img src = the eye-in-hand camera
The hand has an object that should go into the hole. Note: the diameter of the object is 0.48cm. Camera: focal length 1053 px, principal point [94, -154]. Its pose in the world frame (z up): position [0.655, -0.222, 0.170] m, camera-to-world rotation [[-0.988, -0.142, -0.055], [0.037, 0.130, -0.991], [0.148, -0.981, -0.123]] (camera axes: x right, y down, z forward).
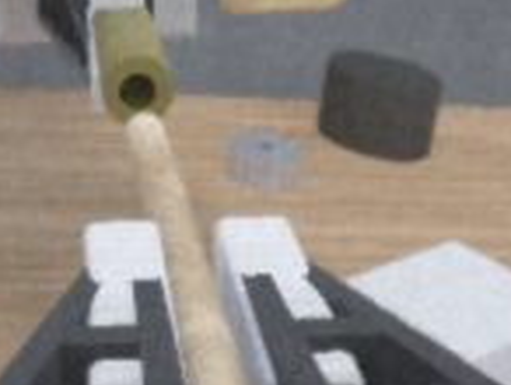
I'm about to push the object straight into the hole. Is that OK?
No. Tilt the object's tail end 3 deg toward the viewer, pivoting on its tip. Shift the object 2.1 mm toward the viewer. Then slide it straight in.

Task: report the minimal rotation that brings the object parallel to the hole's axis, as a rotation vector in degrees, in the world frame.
[3, 0, -2]

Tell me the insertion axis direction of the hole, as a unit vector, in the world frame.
[0.00, -1.00, -0.03]

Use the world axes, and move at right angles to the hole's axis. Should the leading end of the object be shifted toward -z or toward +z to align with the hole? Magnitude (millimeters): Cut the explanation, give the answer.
2.1 mm +z
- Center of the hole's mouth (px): [137, 91]
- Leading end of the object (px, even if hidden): [143, 129]
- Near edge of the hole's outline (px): [133, 73]
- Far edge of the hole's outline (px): [141, 108]
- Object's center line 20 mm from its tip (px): [165, 205]
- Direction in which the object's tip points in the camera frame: [-0.07, -0.15, 0.99]
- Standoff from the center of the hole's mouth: 8.3 mm
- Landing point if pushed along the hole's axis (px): [138, 106]
